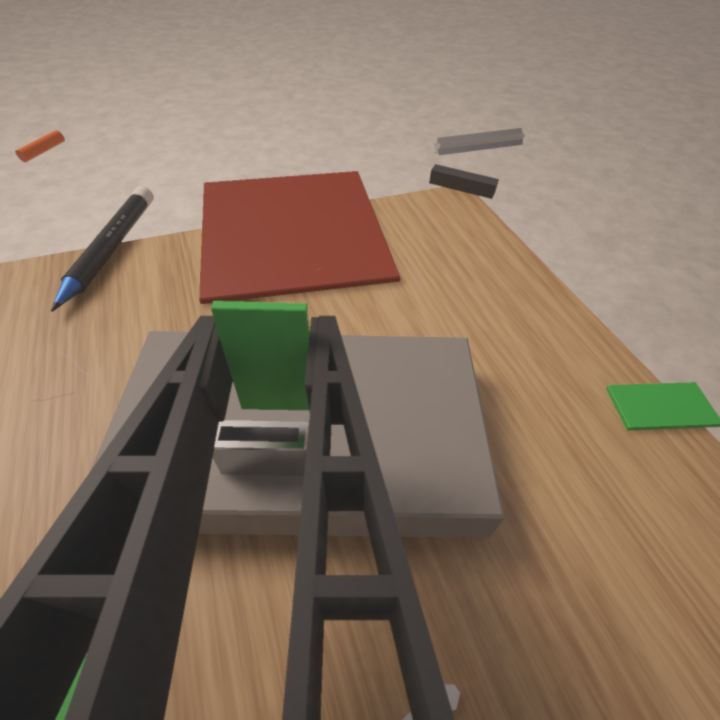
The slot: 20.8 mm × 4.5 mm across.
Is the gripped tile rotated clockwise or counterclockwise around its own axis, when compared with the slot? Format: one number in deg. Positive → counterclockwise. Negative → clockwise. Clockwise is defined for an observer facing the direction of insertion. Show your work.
Across its tip, its midline runs from [242, 406] to [315, 407]
Matched to the slot, that would run from [242, 406] to [315, 407]
So it's rolled about 0°
Answer: 0
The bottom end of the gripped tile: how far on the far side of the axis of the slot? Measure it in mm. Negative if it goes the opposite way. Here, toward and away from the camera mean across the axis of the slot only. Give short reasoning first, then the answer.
Tip at [278, 406], slot at [258, 434]
Gap along the axis ≈ 6.5 mm
Pushed straight in, it lands at [281, 420]
Its miss has a component of 7.4 px farther from the camera
Scale that way ≈ 3.19 px/mm
Offset = 7.4 / 3.19 = 2.3 mm
Answer: +2.3
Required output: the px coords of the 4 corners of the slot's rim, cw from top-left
[220, 426], [299, 427], [297, 442], [217, 440]
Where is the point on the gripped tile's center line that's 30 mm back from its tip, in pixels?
[263, 324]
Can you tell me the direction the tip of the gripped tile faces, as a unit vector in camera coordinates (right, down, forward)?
[-0.03, 0.65, 0.76]
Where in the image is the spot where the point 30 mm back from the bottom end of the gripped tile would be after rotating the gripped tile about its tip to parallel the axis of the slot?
[262, 325]
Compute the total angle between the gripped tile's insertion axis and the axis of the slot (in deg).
1°
